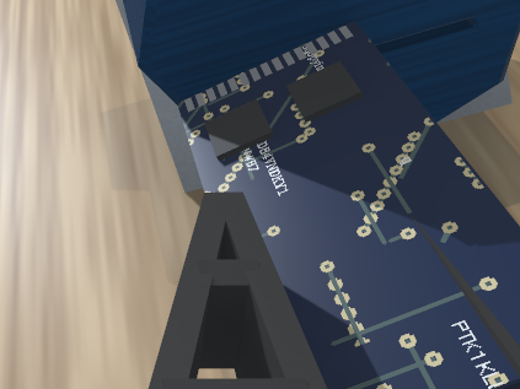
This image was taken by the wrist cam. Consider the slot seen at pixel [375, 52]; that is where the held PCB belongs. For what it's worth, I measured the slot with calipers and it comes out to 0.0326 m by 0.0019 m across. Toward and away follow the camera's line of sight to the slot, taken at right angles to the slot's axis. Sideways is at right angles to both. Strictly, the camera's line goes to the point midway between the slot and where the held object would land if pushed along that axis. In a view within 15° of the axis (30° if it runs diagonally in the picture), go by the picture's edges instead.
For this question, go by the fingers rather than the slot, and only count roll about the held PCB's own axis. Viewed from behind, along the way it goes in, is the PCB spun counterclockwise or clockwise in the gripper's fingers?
counterclockwise

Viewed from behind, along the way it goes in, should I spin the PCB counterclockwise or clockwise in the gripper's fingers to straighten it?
clockwise

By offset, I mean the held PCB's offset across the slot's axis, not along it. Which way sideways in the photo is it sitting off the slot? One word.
left

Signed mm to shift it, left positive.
-16.5 mm

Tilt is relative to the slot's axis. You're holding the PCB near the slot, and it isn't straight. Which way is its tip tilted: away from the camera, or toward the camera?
away

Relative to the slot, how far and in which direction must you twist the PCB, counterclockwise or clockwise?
Twist it 10° clockwise.

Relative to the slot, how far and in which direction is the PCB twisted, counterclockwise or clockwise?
It's twisted 10° counterclockwise.
